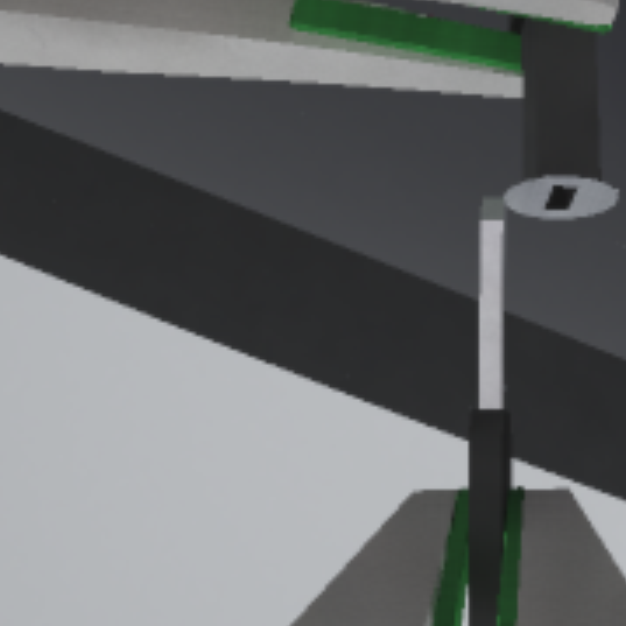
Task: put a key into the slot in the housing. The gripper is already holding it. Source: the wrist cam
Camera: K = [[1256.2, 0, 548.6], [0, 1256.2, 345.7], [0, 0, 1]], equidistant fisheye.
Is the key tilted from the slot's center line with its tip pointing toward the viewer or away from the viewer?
Toward
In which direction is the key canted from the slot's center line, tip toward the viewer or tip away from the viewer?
Toward
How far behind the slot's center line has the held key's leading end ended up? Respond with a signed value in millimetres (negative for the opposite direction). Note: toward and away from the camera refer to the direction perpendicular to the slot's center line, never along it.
-1
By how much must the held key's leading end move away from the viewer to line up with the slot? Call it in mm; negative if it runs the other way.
1
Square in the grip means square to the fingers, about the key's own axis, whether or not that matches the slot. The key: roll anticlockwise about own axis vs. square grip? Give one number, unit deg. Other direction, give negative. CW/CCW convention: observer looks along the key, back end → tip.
0.5
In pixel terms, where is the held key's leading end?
(493, 199)
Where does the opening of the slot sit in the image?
(560, 198)
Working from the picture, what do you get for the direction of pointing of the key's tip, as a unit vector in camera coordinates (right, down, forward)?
[0.00, -1.00, 0.07]
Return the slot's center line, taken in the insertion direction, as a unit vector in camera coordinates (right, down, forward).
[-0.02, -0.97, 0.26]
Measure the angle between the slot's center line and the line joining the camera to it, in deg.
68.4
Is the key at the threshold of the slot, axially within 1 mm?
Yes
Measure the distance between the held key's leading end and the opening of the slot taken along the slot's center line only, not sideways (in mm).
0
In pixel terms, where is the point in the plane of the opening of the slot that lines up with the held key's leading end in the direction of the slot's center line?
(493, 195)
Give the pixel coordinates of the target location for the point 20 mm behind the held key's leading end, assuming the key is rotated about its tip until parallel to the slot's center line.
(494, 372)
